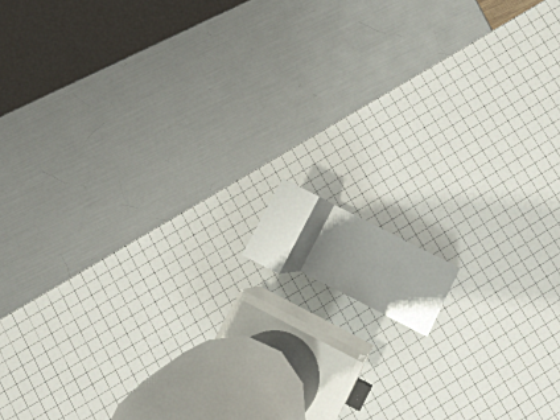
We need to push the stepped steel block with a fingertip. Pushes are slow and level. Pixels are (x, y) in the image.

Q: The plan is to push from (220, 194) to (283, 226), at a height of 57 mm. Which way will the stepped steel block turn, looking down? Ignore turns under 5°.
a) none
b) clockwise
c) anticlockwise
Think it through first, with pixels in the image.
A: In the image, it goes mostly right.
The center of mass is at (338, 248). Projected to the push's height, it's at (329, 248).
The push's line passes through the center of mass.
Pushing right, through the center of mass, slides it with almost no turn.
Answer: a
